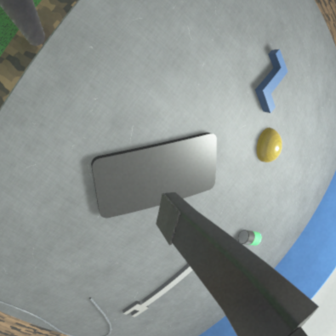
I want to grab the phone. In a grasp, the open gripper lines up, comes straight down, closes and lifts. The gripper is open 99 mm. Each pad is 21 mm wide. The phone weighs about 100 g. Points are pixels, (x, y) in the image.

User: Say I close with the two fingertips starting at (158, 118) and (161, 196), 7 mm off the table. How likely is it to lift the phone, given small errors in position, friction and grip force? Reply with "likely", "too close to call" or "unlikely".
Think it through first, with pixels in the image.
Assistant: Way in: a finger hits the phone at (155, 200).
Answer: unlikely
